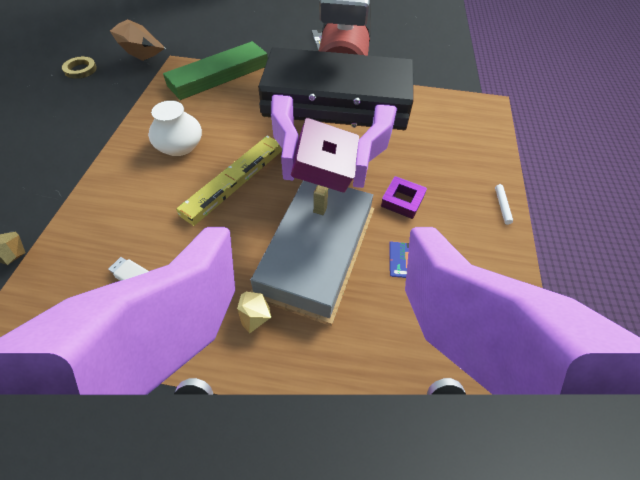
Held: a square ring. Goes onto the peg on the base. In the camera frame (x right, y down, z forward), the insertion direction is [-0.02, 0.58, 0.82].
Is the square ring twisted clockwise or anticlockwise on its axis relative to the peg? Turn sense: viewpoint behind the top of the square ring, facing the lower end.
anticlockwise

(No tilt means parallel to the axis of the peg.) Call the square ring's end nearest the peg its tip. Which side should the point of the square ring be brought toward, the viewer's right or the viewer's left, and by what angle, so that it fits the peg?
The viewer's right, 16°

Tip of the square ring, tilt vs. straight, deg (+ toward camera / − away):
-6°

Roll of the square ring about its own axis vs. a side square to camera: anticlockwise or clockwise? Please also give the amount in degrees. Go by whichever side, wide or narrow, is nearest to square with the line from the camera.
anticlockwise, 11°

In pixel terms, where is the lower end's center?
(321, 163)

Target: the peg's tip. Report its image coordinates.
(320, 189)

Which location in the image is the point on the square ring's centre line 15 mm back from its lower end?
(328, 149)

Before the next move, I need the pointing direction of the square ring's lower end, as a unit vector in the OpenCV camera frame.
[-0.29, 0.46, 0.84]

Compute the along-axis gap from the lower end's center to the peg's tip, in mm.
27.0 mm

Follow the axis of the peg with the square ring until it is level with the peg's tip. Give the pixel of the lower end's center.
(320, 189)

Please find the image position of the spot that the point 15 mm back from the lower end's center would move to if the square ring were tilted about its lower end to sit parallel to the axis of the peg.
(322, 147)

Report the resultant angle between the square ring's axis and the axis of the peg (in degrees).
17°
